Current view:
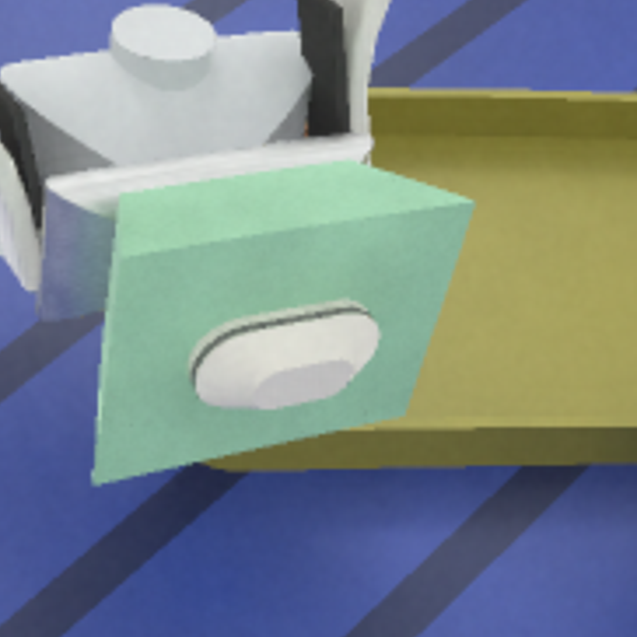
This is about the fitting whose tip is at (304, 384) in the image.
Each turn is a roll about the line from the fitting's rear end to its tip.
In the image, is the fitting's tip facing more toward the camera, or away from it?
Toward
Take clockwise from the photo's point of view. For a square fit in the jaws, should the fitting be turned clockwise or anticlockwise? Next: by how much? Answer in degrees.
11 degrees anticlockwise
